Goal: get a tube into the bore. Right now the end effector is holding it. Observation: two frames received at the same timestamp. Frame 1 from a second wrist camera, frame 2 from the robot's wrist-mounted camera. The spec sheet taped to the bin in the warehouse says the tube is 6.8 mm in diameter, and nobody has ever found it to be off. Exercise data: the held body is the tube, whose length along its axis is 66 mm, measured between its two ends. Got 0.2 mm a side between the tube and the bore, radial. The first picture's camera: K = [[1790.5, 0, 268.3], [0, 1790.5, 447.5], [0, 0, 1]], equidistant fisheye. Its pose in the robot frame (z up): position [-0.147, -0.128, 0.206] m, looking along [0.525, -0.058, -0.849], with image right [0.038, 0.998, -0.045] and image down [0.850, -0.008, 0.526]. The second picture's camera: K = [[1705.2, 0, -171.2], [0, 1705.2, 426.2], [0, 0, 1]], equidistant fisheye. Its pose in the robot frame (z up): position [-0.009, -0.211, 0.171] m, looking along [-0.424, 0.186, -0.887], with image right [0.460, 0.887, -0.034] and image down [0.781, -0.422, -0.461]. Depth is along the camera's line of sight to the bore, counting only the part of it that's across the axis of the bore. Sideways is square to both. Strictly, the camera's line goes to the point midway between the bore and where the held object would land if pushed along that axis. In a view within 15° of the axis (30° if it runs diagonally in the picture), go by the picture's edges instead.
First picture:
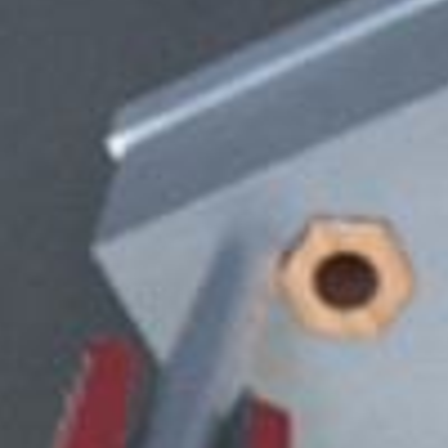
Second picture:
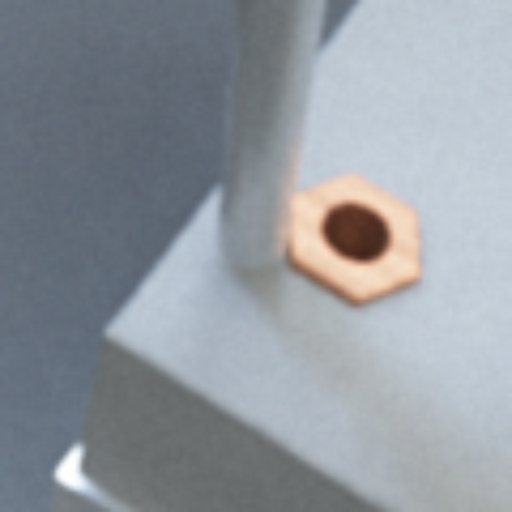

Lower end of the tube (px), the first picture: (249, 249)
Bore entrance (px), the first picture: (345, 281)
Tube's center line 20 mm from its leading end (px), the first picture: (217, 333)
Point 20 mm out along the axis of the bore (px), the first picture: (344, 377)
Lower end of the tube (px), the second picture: (252, 237)
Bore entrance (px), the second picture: (356, 232)
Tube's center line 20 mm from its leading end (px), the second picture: (268, 103)
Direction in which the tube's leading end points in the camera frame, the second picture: [0.14, 0.46, 0.88]
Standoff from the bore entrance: 0.5 mm
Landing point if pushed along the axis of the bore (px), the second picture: (251, 240)
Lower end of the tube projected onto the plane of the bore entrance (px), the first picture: (249, 247)

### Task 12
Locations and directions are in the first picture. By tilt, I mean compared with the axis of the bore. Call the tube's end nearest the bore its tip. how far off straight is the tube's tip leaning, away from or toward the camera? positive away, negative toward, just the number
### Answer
+3°

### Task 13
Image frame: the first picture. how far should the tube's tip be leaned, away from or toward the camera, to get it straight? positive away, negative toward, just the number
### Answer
-3°

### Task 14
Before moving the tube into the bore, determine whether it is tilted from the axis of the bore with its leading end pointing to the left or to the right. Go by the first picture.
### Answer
Right

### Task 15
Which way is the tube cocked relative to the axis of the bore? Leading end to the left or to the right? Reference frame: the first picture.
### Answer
Right

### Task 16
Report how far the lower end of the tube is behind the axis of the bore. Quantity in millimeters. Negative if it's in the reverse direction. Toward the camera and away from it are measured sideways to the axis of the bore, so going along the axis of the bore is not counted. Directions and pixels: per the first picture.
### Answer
-3.0

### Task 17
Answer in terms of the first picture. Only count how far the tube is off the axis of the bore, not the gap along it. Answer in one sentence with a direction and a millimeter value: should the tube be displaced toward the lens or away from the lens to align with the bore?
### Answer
It should be displaced 3.0 mm away from the lens.

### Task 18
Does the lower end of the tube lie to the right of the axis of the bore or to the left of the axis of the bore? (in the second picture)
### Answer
Left

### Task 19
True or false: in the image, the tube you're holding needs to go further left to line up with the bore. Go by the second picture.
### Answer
False
